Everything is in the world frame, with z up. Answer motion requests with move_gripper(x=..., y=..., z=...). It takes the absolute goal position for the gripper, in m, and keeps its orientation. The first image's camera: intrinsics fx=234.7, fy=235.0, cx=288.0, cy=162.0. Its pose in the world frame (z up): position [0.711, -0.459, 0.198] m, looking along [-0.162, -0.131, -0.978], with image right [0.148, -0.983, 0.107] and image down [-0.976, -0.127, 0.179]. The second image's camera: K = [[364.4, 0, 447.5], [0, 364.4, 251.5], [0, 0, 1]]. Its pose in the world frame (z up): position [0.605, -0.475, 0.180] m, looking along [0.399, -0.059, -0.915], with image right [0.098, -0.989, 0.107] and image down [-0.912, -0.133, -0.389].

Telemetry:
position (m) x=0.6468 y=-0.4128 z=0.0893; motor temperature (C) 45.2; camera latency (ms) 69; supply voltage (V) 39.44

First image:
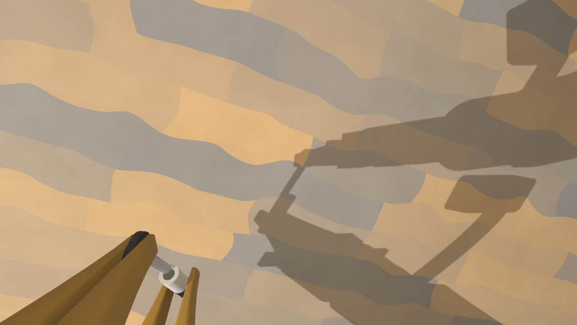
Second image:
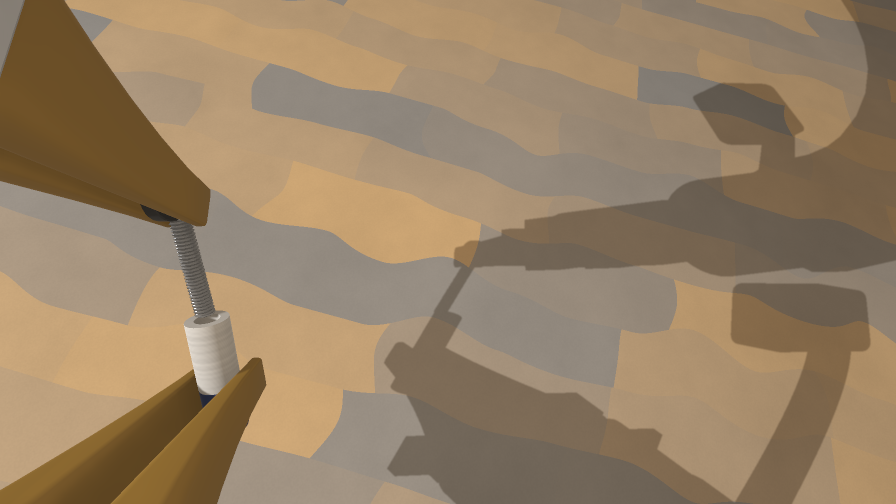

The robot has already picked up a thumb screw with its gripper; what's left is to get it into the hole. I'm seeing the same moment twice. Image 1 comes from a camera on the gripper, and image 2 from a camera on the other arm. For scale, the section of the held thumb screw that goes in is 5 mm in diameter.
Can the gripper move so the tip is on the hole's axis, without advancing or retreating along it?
move_gripper(x=0.6454, y=-0.4148, z=0.0915)
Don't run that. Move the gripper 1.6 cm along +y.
move_gripper(x=0.6468, y=-0.3968, z=0.0893)
